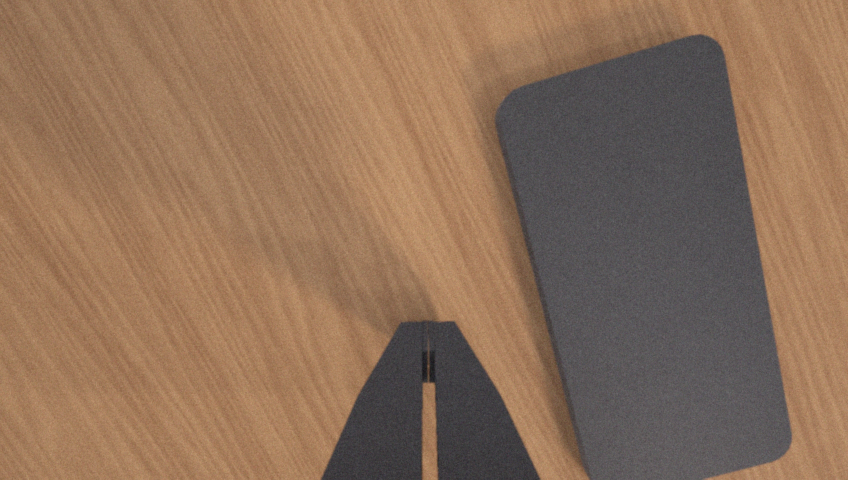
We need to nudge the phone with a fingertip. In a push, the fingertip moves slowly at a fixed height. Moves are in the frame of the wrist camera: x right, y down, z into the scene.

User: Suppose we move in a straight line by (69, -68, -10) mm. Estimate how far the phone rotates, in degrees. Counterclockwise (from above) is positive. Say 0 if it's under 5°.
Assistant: -31

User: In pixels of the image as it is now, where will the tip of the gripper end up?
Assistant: (618, 156)
